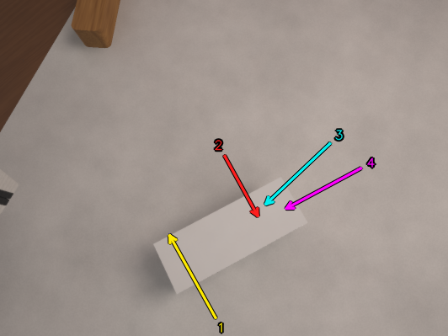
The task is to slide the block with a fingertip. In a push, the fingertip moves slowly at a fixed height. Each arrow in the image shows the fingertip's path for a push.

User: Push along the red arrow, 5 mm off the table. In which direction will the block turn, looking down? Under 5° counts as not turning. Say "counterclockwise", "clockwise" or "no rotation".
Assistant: clockwise

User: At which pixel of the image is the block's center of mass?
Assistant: (231, 235)

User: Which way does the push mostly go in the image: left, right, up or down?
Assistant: down
